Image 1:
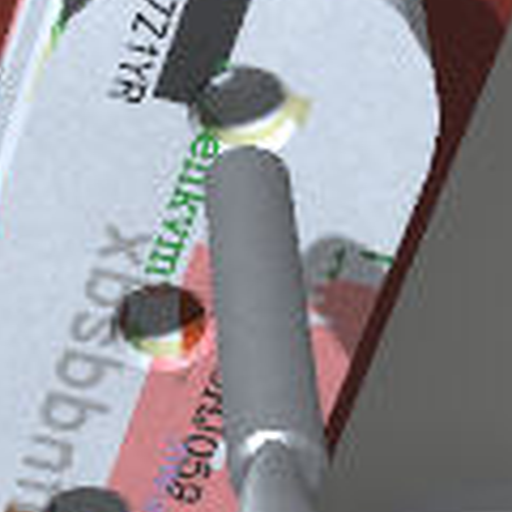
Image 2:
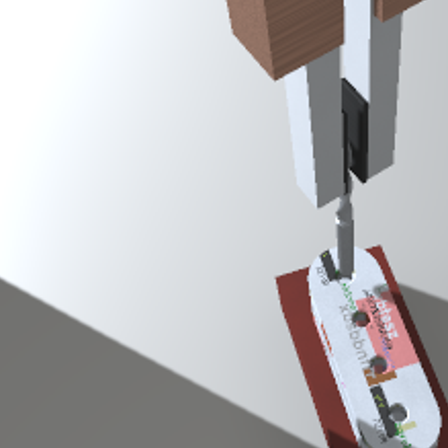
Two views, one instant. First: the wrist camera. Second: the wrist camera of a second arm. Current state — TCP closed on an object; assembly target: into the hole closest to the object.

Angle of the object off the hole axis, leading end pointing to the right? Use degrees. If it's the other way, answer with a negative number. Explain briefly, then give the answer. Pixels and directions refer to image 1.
Leading end at [246, 178]
30 mm back along its center line: [276, 448]
If it were straight, that would be at [258, 467]
The difference has a component of 18.2 px to the right
At about 16.68 px/mm, that's 18.2 / 16.68 = 1.1 mm
Its rear end leans asin(1.1 / 30) = 2° that way, so its leading end points to the left
=> -2
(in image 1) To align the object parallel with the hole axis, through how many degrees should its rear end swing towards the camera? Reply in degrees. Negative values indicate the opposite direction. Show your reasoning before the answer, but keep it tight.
If it were straight, the object would be seen about 35° from end-on
It's seen about 32° from end-on
Its rear end leans 35 - 32 = 3° nearer to the camera, so its leading end points further from the camera
=> -3
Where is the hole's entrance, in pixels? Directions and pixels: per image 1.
[242, 113]
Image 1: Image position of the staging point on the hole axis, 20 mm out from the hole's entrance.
[249, 285]
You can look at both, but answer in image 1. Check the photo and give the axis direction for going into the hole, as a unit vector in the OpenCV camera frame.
[0.03, -0.41, 0.91]
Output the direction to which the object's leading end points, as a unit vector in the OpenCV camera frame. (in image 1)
[-0.01, -0.37, 0.93]
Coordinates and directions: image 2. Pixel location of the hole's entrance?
[344, 275]
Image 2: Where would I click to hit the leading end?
[346, 269]
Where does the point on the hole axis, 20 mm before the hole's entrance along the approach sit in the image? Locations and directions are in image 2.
[343, 249]
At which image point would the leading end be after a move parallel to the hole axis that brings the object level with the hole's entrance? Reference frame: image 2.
[346, 277]
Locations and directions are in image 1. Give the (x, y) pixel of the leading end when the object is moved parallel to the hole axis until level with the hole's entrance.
[244, 125]
